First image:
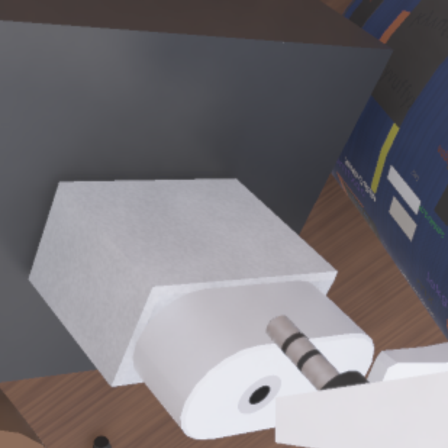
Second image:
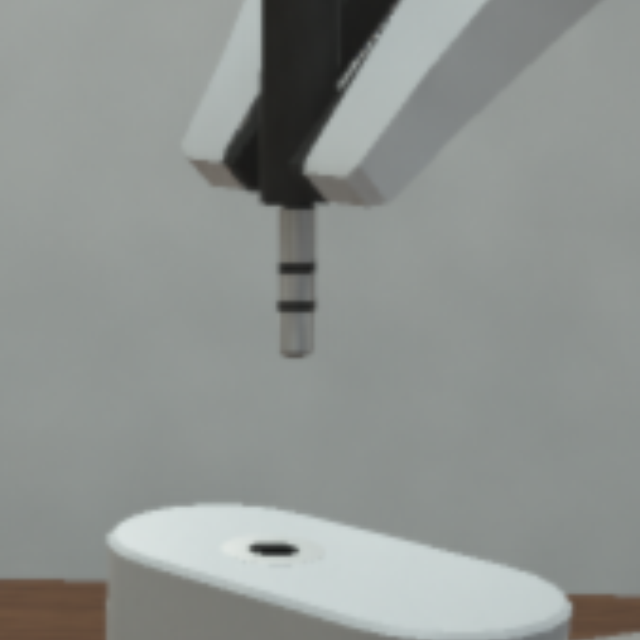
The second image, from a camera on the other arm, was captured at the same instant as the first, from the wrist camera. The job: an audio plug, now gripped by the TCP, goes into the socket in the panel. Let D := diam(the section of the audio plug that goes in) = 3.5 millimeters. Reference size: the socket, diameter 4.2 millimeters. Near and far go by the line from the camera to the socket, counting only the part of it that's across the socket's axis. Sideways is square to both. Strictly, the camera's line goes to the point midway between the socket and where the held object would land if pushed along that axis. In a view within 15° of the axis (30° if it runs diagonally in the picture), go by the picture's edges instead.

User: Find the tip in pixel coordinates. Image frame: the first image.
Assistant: (275, 323)
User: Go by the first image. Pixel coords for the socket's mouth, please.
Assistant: (259, 394)
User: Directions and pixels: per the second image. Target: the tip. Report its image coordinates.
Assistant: (295, 355)
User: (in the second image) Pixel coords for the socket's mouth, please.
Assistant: (273, 549)
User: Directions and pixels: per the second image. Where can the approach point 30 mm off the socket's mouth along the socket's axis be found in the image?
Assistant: (294, 167)
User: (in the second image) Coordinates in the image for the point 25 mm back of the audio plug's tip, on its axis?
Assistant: (299, 76)
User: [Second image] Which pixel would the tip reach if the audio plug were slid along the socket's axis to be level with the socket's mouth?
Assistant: (289, 459)
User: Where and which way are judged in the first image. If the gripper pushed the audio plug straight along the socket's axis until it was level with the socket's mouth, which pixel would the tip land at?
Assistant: (231, 279)
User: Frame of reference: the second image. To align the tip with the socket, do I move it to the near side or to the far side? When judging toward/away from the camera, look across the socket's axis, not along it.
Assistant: Near side
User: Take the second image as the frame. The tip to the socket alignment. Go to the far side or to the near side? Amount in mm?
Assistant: Near side, 30.9 mm
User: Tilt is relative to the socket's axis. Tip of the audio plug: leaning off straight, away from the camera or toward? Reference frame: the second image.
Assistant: Toward
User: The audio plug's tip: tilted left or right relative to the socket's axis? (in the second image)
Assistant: Right
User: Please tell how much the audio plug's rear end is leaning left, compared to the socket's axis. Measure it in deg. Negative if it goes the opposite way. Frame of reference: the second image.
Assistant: 2
